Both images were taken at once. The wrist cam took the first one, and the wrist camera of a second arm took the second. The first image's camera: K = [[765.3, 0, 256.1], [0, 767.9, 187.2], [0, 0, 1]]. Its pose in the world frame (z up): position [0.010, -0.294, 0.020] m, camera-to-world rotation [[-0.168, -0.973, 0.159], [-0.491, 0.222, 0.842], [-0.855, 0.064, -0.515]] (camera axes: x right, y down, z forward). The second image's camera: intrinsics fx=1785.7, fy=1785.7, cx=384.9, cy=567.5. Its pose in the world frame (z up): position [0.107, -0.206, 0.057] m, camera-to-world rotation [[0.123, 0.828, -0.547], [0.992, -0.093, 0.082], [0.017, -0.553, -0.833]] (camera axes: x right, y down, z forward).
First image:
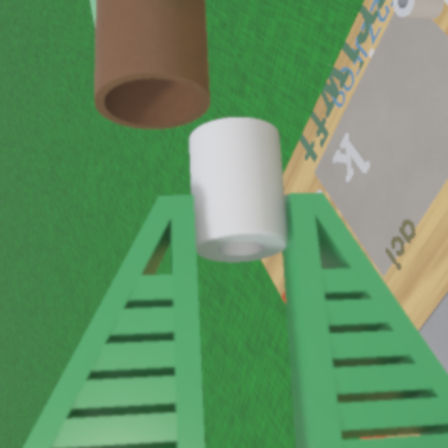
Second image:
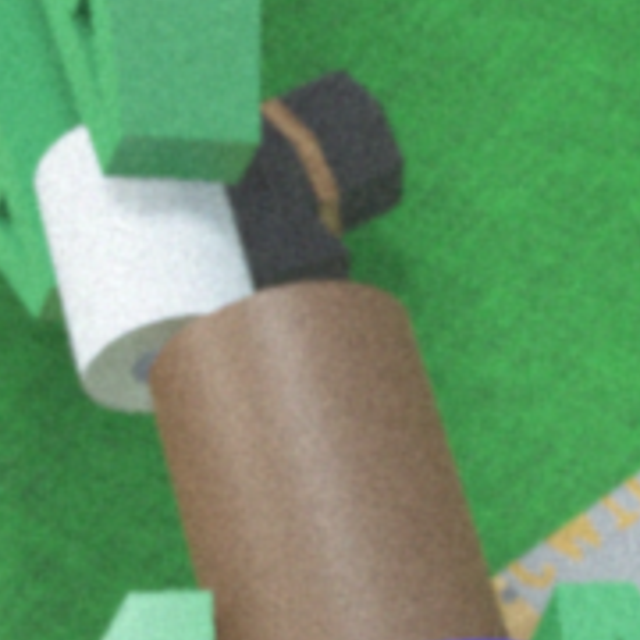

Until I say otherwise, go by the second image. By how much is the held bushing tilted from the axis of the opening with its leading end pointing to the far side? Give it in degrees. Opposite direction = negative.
0.0
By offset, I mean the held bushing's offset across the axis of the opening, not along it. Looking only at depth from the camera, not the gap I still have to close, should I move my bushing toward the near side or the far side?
Toward the near side.
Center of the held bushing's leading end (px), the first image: [234, 138]
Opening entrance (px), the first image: [153, 103]
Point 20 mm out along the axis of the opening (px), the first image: [155, 243]
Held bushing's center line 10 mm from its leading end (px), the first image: [238, 209]
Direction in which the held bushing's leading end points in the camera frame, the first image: [-0.07, -0.92, 0.38]
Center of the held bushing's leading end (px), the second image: [175, 363]
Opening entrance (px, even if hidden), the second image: [280, 357]
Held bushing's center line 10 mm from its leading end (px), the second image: [141, 232]
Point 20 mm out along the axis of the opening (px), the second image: [202, 80]
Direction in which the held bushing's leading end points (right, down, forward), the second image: [0.26, 0.90, -0.35]
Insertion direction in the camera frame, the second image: [0.26, 0.90, -0.35]
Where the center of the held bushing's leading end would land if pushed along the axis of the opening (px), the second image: [197, 448]
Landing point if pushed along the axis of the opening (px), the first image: [231, 97]
